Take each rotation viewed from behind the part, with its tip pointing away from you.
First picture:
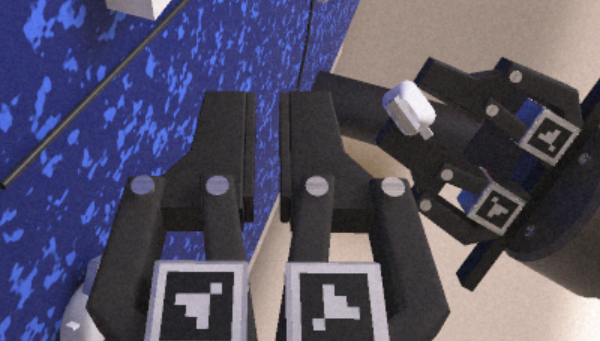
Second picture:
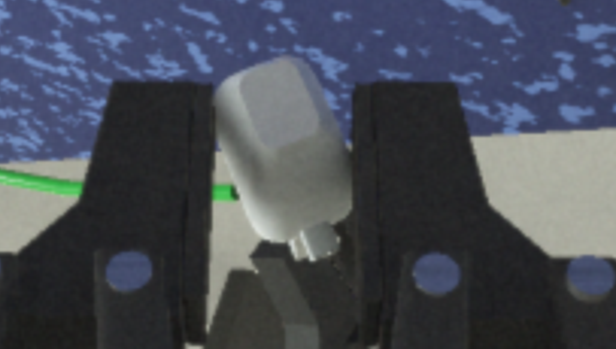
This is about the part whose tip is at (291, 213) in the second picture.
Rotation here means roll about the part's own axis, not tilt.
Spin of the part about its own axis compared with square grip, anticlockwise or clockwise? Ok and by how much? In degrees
anticlockwise, 22°
